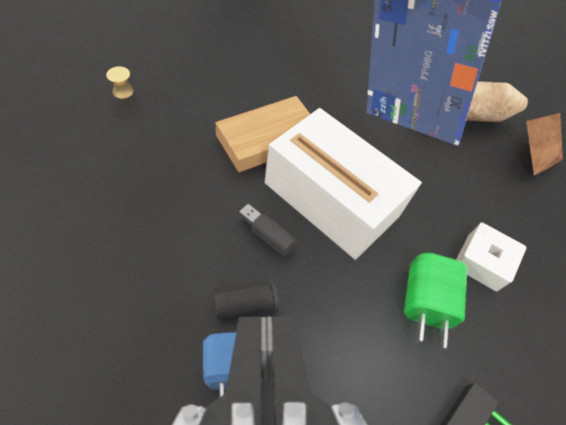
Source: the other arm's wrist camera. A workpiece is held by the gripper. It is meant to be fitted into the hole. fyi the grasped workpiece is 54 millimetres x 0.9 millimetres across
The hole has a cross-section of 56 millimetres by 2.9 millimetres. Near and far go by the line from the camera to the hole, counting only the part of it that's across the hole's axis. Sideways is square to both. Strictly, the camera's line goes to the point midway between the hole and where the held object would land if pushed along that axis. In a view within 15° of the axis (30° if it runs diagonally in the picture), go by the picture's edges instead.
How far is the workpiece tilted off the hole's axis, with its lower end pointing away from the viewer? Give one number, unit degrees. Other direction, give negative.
-4

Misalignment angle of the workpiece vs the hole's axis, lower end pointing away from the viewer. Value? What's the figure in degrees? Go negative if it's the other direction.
-4

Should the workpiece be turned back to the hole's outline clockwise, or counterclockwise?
clockwise

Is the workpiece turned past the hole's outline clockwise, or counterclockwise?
counterclockwise

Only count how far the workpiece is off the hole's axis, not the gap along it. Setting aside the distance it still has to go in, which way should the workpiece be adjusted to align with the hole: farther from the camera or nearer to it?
Nearer

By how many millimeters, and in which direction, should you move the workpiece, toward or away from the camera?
20.7 mm toward the camera

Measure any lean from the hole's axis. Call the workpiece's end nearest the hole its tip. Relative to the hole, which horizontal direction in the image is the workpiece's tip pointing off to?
Right

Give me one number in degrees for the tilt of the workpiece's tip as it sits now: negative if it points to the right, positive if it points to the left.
-14°

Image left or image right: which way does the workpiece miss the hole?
Image right

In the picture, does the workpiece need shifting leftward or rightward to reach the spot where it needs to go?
It needs shifting leftward.

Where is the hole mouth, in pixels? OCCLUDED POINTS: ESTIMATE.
[333, 164]

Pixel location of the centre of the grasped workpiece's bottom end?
[409, 128]

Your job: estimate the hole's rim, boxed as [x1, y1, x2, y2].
[296, 136, 372, 195]

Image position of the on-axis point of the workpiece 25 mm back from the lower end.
[417, 85]

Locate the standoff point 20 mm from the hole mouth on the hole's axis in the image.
[341, 140]

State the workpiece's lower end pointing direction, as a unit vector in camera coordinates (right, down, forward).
[0.13, 0.62, 0.78]

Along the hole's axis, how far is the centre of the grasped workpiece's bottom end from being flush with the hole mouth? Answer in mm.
25.5 mm

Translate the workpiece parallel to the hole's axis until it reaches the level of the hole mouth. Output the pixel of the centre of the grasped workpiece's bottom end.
[393, 159]
